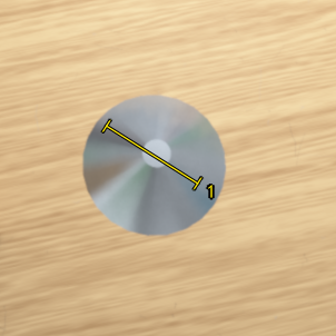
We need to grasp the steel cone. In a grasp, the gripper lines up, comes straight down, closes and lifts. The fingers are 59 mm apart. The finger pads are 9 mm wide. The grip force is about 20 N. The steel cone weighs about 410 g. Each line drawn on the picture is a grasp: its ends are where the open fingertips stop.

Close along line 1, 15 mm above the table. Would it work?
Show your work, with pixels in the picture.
Open fingertips: [106, 126] and [197, 183]
Way in: clear.
The fingers overlap it by 8 mm from their tips.
They meet a corner or a slope.
That's too steep for friction to hold.
Answer: No
